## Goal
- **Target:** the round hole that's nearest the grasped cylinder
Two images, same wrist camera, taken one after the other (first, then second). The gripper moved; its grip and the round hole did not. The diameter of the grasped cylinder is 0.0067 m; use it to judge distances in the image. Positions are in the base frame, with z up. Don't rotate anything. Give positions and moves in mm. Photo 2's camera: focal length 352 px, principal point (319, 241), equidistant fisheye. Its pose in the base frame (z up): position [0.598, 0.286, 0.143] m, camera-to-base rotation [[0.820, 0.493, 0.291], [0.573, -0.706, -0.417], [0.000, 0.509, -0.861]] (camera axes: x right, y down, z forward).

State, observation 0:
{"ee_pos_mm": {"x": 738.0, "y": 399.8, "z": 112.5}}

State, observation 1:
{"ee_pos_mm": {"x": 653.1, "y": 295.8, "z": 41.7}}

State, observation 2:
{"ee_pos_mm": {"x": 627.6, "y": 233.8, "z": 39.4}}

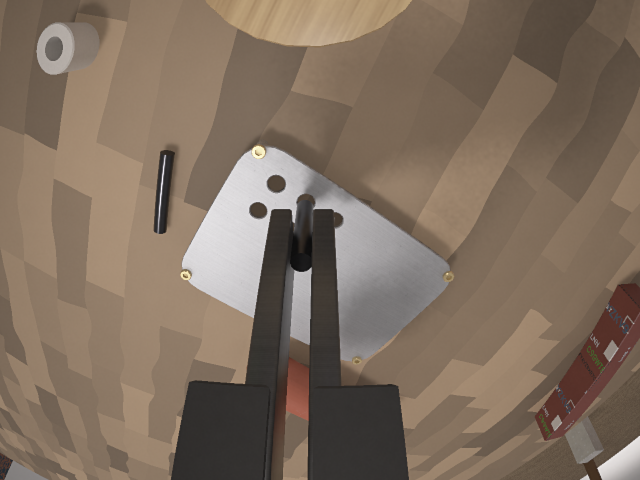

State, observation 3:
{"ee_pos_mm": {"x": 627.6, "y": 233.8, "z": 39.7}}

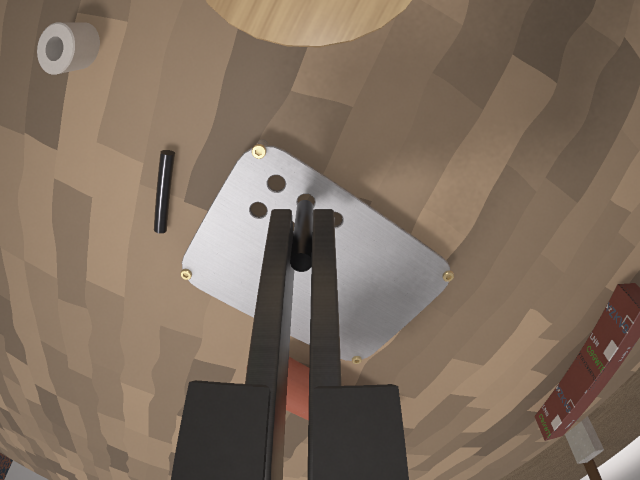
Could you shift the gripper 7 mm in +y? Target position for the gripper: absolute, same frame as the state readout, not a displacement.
{"x": 627.6, "y": 240.8, "z": 39.7}
